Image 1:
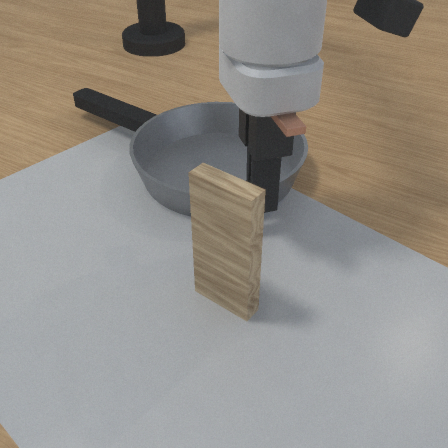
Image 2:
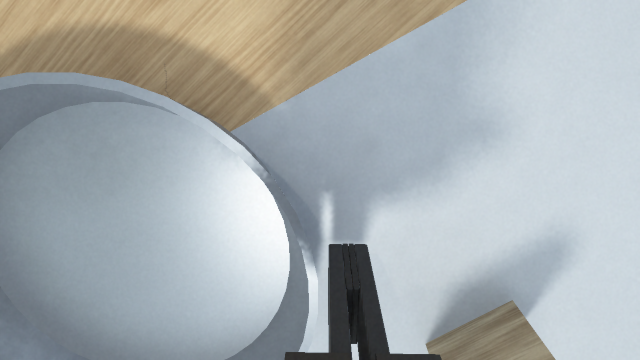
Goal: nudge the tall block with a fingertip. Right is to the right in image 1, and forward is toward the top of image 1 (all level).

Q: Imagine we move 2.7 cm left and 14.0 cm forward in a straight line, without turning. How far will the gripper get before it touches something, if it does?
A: About 0.4 cm
